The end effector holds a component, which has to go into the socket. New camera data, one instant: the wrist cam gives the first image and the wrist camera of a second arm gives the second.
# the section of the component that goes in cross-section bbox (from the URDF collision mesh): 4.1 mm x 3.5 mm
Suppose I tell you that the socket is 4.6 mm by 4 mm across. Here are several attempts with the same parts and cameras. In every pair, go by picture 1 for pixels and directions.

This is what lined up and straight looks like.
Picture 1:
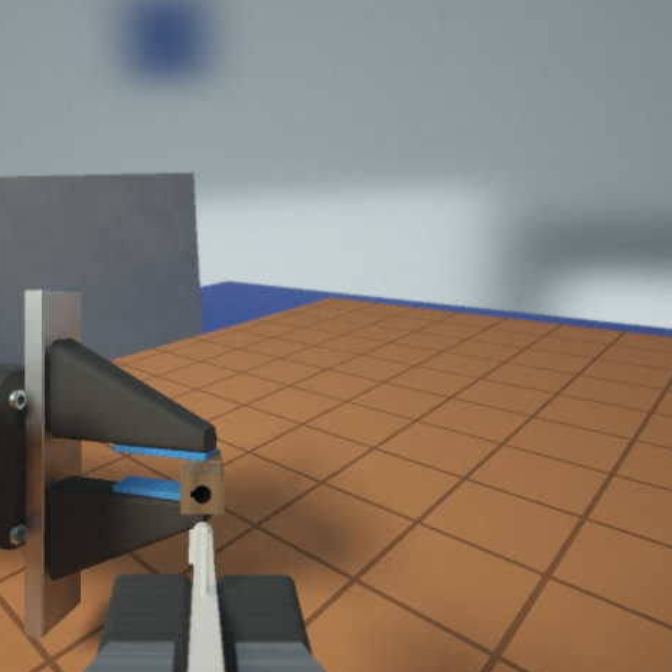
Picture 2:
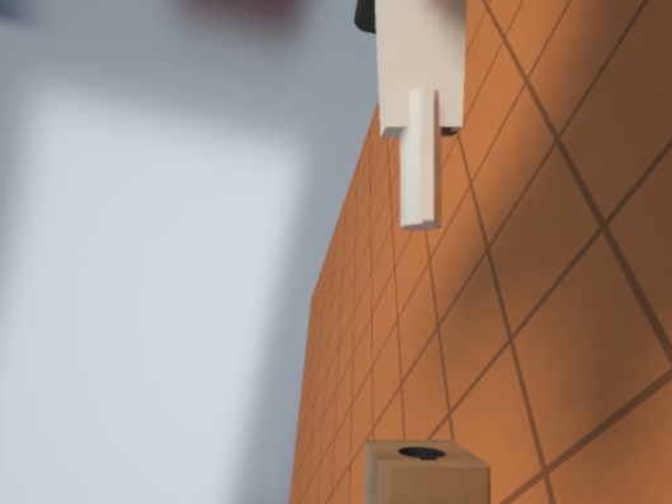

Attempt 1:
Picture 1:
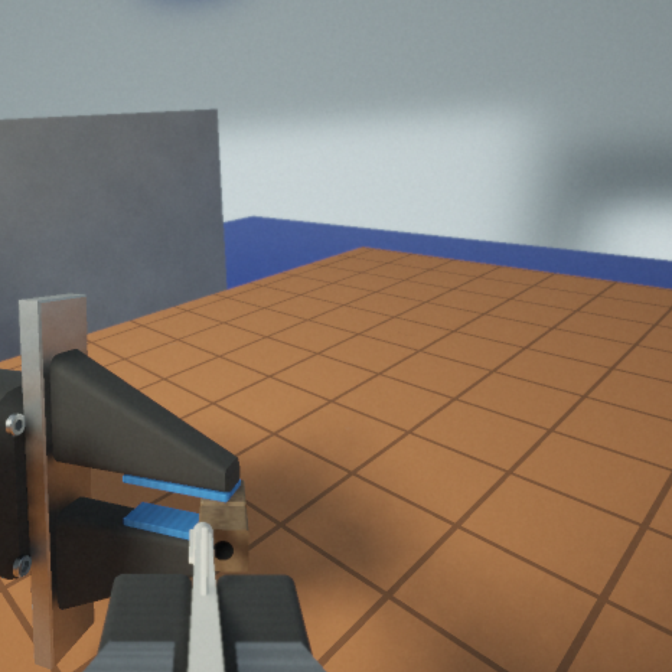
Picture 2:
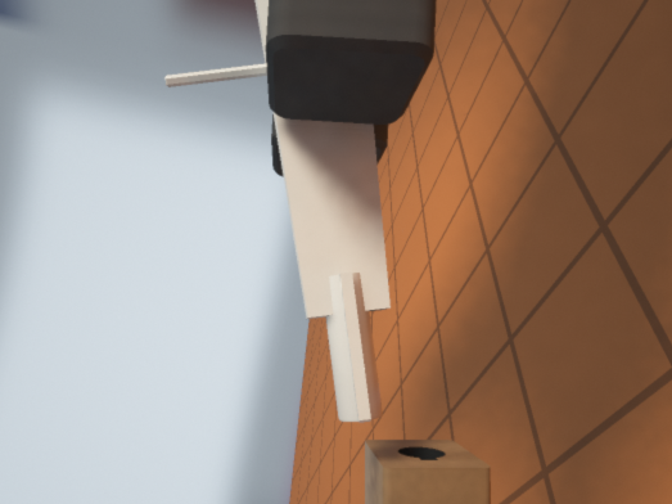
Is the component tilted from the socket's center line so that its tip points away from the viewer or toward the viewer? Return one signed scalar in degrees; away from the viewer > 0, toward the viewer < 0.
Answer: 7
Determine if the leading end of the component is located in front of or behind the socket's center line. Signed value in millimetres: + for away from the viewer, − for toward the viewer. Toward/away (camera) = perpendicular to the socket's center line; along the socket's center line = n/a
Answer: -5.7
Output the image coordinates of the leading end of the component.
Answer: (202,531)
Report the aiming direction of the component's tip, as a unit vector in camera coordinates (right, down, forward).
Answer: [0.00, -0.03, 1.00]

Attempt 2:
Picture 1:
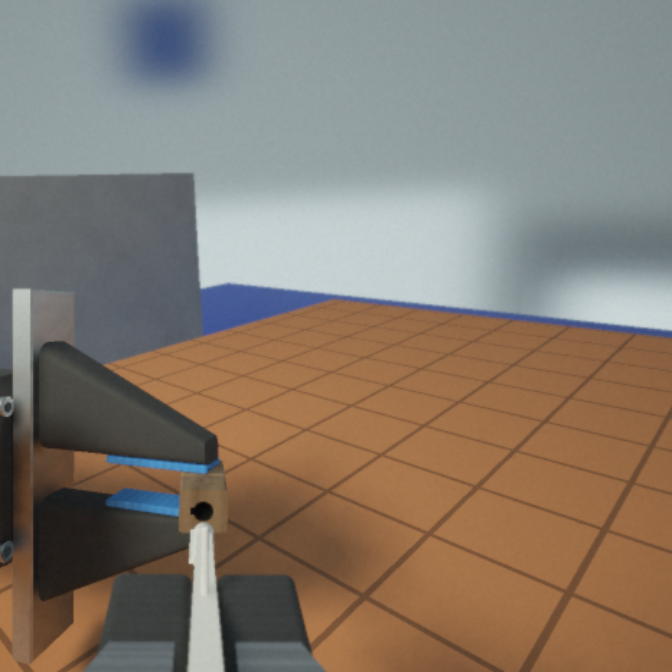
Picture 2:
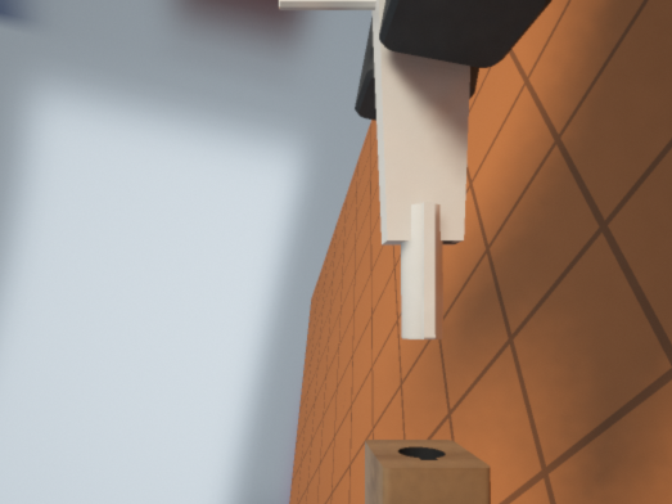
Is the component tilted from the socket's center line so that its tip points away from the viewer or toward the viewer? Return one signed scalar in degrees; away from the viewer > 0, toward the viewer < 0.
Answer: 0
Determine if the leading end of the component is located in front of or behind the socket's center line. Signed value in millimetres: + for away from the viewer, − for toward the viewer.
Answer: 0.1
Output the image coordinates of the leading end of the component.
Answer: (203,531)
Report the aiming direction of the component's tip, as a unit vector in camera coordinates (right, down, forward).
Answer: [0.00, -0.02, 1.00]

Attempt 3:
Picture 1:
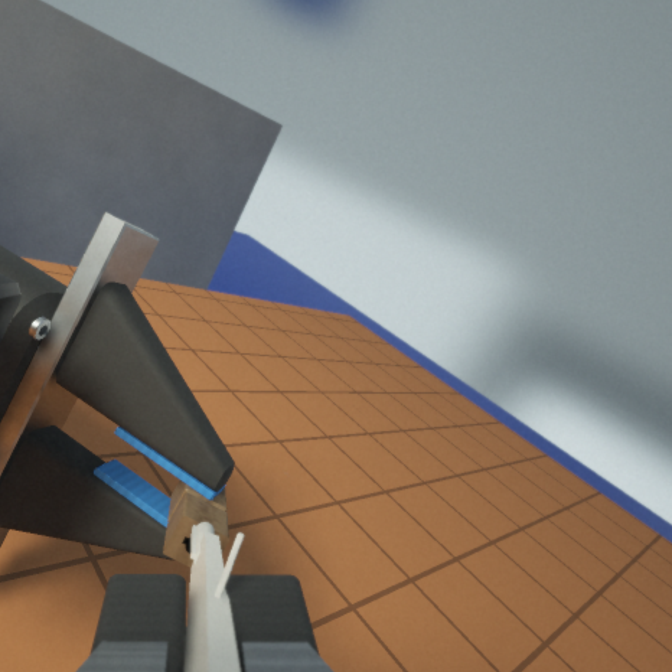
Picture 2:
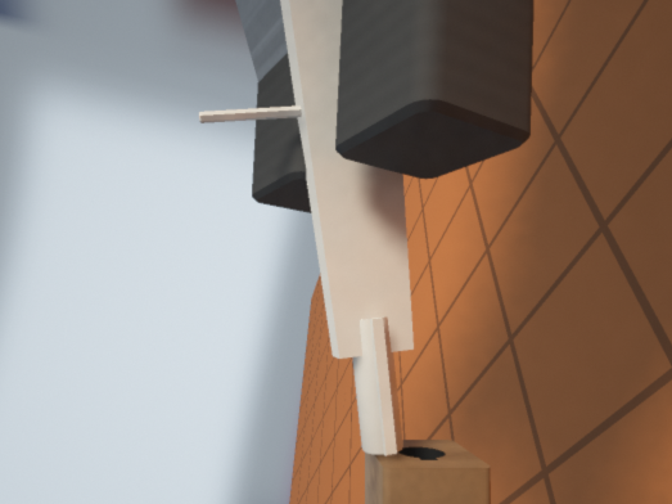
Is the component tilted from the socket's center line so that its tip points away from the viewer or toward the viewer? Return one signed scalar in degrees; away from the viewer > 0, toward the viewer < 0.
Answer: 7
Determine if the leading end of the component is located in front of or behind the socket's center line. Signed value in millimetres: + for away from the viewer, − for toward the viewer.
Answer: -3.1
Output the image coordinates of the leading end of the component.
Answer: (204,531)
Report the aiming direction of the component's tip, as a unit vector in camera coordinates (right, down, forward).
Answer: [0.00, -0.03, 1.00]
